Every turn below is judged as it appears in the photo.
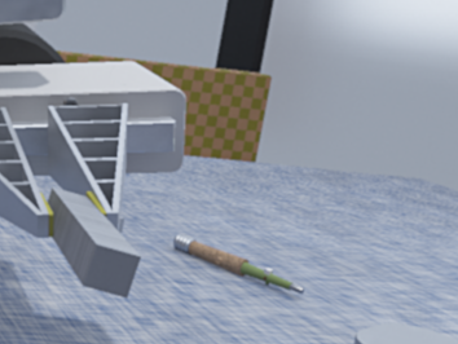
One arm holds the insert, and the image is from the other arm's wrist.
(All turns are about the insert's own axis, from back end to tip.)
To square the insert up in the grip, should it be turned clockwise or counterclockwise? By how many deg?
18° counterclockwise
